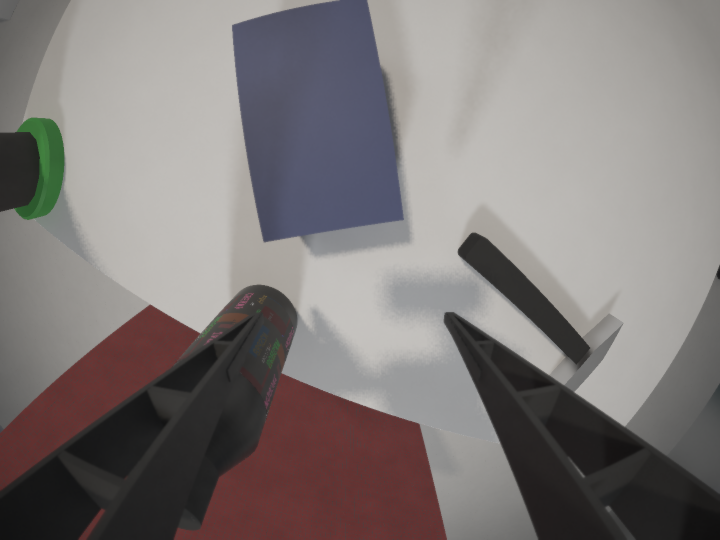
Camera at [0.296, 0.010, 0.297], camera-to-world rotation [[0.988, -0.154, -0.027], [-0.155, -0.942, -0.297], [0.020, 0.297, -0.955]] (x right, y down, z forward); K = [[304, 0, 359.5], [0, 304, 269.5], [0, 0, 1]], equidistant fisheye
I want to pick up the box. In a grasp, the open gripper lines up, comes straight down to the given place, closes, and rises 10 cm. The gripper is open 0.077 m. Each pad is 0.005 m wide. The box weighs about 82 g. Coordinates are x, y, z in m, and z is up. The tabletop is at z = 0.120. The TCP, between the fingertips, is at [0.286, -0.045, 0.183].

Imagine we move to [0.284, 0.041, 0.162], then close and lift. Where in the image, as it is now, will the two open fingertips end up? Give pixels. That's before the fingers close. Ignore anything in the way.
[234, 123] and [404, 117]

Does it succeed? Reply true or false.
true

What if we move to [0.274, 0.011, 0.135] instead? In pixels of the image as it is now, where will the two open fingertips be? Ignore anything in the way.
[245, 187] and [387, 184]

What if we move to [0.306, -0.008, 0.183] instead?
[288, 223] and [483, 225]

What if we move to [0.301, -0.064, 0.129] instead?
[318, 301] and [443, 300]

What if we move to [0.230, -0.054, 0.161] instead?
[189, 324] and [323, 329]
